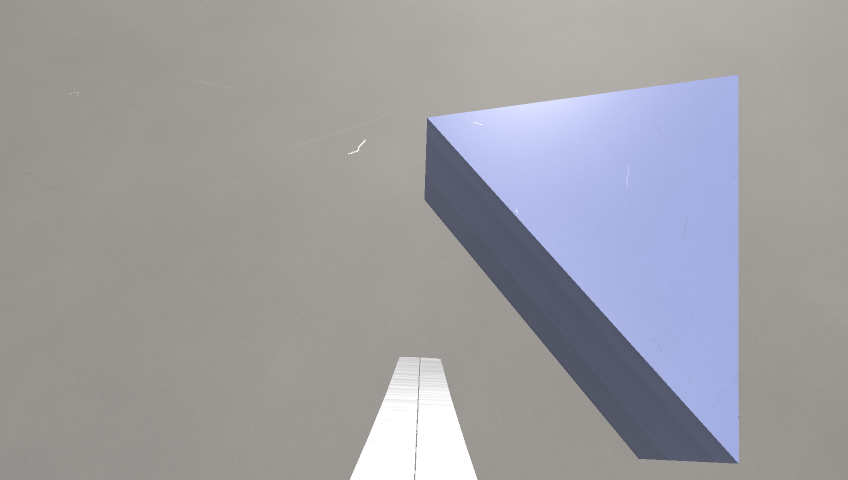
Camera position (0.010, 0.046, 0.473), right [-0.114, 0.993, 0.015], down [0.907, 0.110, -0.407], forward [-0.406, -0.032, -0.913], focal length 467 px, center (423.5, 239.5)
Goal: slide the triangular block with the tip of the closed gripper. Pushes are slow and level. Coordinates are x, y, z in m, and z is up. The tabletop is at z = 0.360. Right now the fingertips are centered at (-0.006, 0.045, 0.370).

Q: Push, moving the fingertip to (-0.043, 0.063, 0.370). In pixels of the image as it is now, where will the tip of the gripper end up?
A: (510, 222)

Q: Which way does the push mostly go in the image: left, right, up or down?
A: up

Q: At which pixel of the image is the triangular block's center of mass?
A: (595, 230)

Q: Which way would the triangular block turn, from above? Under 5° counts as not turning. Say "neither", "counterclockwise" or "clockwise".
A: clockwise

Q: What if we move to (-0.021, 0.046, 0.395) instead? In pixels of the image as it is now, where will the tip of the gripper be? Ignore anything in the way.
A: (435, 261)

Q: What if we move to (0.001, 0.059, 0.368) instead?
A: (484, 411)

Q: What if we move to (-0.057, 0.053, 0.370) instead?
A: (473, 168)
